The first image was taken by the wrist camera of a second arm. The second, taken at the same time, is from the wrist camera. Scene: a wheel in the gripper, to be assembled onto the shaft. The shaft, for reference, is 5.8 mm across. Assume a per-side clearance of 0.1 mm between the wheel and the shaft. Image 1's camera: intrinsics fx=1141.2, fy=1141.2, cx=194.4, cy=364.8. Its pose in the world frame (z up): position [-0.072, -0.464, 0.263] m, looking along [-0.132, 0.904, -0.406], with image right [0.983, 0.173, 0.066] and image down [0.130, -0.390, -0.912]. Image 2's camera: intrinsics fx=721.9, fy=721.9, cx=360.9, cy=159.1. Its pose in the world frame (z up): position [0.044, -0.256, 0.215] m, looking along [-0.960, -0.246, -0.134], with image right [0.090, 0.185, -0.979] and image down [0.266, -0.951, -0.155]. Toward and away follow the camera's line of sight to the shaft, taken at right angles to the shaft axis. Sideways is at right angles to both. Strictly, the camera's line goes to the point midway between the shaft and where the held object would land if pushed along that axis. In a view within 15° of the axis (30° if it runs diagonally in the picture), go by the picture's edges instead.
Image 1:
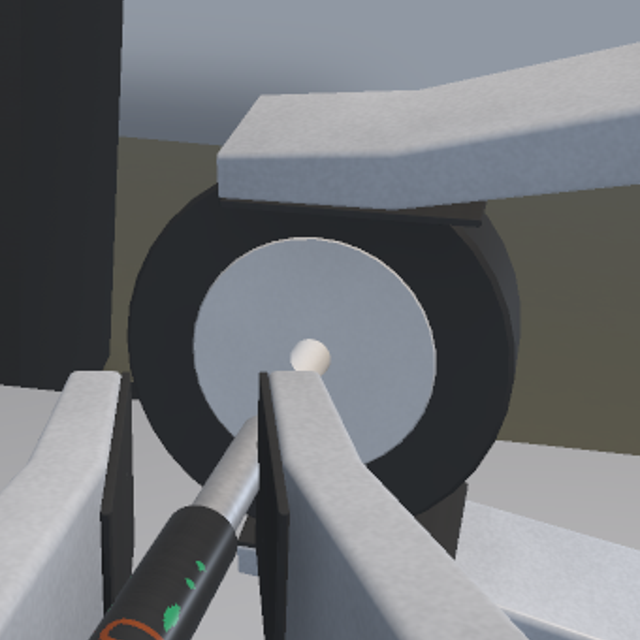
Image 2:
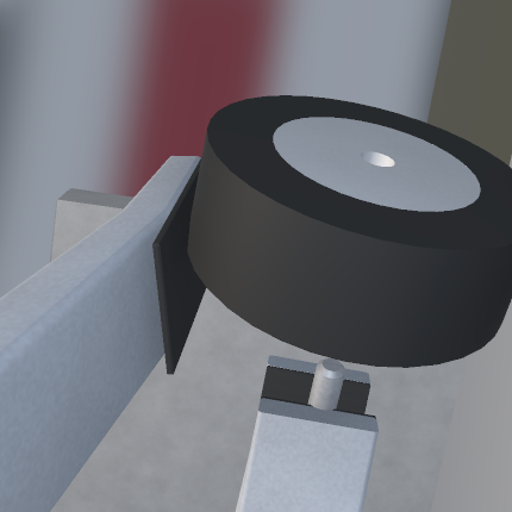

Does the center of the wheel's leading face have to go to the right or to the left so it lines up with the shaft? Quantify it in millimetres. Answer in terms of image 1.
0.2 mm left

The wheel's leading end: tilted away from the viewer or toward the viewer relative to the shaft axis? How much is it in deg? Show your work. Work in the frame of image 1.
Leading end at (310, 358)
20 mm back along its center line: (335, 320)
If it were straight, that would be at (335, 315)
The difference has a component of 4.0 px away from the viewer
At about 5.7 px/mm, that's 4.0 / 5.7 = 0.7 mm
Its back end leans asin(0.7 / 20) = 2° that way, so its leading end points toward the viewer
Answer: 2° toward

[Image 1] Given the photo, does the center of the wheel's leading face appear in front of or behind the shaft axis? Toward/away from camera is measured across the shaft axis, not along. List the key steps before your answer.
Image 1: leading end at (310, 358), shaft at (264, 432)
Image 2: leading end at (348, 263), shaft at (332, 364)
Let g be the gap along the axis, d the offset away from image 1's camera, and s the offset to the right in image 1
s ≈ 0.2 mm
In image 1 it looks 12.9 mm out along the axis: 0.48 g - 0.88 d = 12.9
In image 2 it looks 18.0 mm out along the axis: 0.79 g + 0.32 d - 0.51 s = 18.0
Solving: g = 23.6 mm, d = -1.8 mm
Answer: in front
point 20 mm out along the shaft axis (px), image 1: (297, 376)
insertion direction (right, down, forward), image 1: [-0.30, 0.36, -0.89]
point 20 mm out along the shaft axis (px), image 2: (352, 278)
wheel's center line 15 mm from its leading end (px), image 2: (368, 190)
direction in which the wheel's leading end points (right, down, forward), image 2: [-0.25, 0.90, 0.36]
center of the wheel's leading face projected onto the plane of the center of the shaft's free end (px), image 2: (323, 366)
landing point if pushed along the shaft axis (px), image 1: (272, 422)
